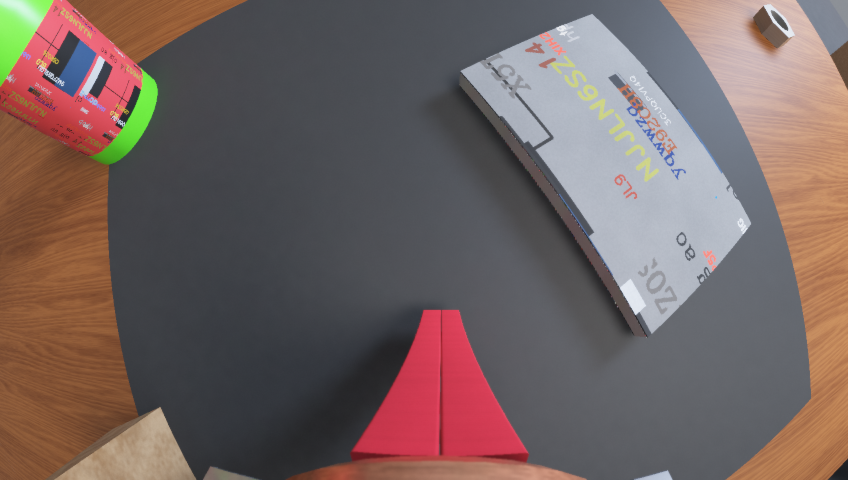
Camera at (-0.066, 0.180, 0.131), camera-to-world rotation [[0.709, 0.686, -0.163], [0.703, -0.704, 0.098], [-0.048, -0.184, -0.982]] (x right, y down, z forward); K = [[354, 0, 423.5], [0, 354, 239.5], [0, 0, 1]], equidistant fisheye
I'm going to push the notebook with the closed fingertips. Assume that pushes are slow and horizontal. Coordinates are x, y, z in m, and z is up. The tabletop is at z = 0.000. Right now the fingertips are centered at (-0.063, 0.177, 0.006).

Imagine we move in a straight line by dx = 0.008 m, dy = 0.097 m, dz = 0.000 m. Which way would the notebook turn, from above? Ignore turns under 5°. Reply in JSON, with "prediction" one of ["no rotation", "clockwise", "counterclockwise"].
{"prediction": "no rotation"}
